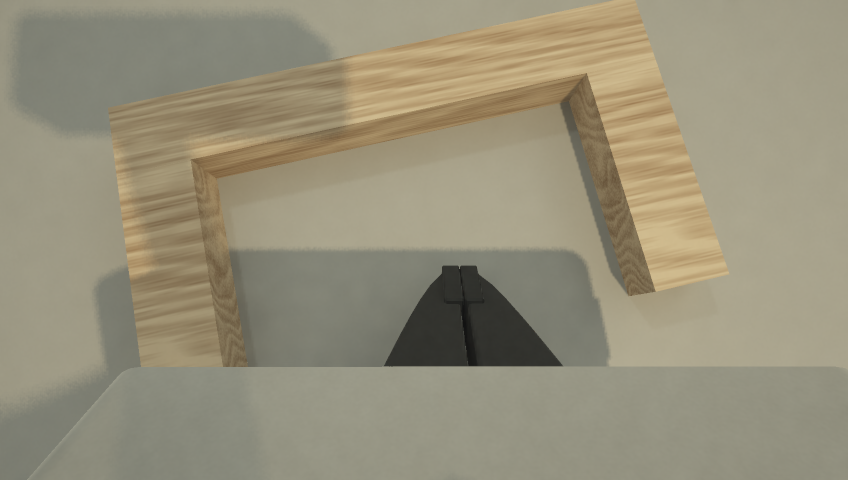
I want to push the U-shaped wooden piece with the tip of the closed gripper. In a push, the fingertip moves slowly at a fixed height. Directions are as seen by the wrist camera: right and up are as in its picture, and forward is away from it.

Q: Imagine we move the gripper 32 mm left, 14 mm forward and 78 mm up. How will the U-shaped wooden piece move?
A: It slides along with almost no turn.
